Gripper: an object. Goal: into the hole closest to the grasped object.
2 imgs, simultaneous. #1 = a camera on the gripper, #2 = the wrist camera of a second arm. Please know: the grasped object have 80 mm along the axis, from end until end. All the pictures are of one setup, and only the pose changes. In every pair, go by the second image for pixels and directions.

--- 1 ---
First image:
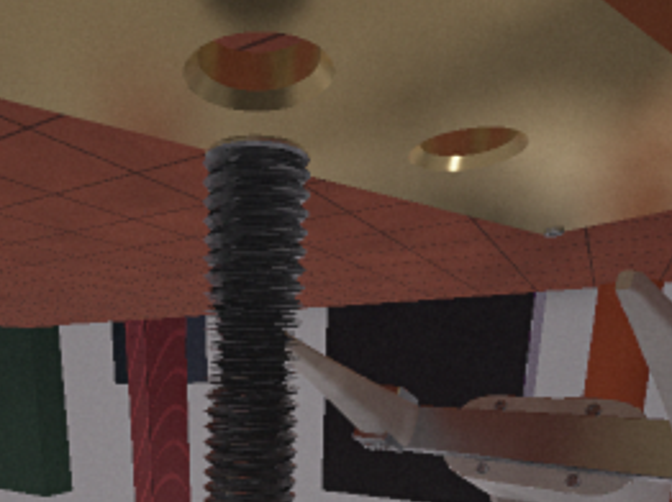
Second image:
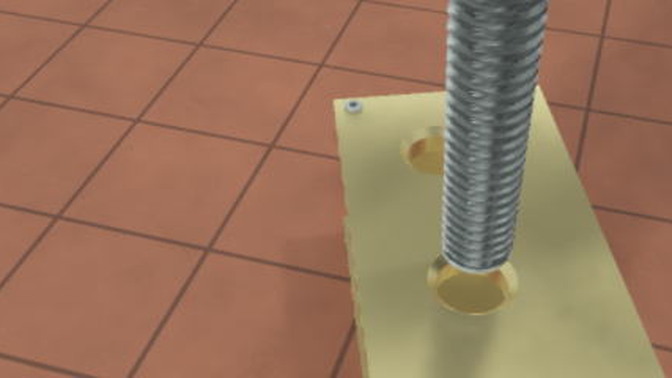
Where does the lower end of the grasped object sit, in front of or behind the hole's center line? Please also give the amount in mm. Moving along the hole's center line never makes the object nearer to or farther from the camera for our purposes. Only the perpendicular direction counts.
0.1 mm behind

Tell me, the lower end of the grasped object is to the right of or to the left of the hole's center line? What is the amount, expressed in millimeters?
0.1 mm left

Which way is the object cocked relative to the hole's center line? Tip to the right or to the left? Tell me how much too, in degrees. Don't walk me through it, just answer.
2° right

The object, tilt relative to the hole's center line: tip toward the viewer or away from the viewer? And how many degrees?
0°

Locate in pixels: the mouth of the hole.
(472, 279)

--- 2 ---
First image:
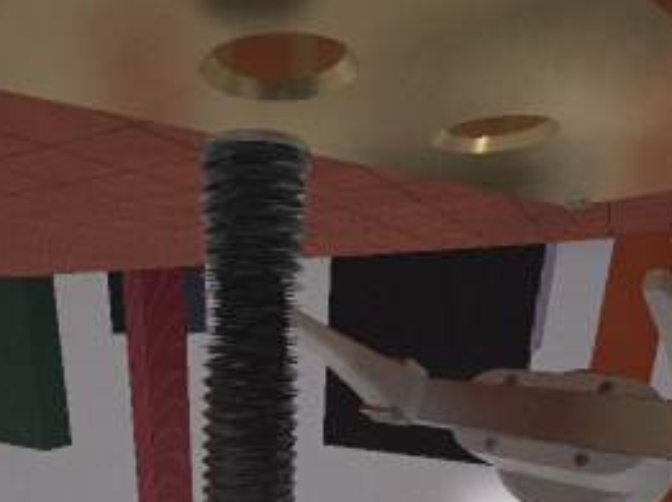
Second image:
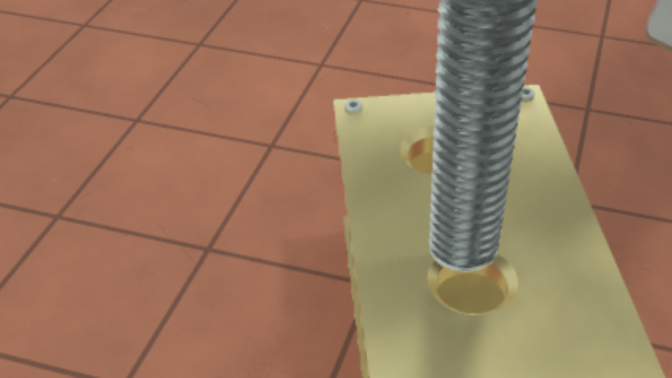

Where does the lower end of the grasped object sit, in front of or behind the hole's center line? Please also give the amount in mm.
1.4 mm behind

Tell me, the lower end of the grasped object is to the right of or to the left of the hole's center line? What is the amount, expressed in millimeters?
3.1 mm left

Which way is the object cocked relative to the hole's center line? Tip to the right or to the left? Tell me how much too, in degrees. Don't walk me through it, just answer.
1° right

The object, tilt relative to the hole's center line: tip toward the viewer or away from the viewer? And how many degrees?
1° toward

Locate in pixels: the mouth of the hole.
(472, 279)

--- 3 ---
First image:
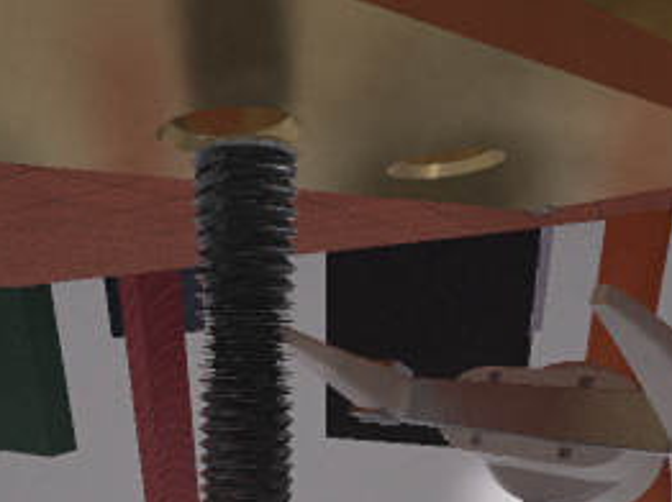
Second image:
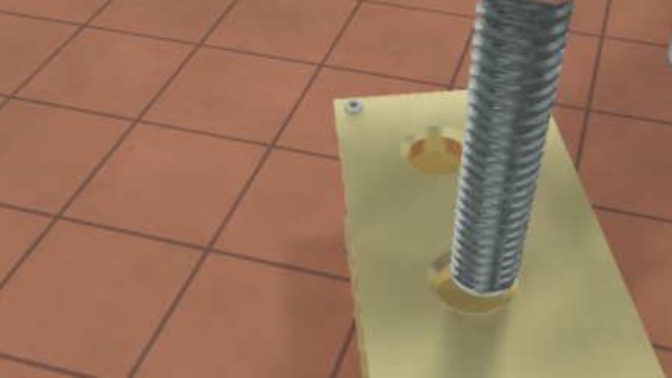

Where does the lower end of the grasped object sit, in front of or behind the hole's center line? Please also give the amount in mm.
0.3 mm in front

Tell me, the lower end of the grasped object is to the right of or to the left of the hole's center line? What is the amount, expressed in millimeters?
2.2 mm right

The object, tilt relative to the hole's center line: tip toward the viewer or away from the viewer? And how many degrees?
4° toward

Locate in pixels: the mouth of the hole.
(472, 279)
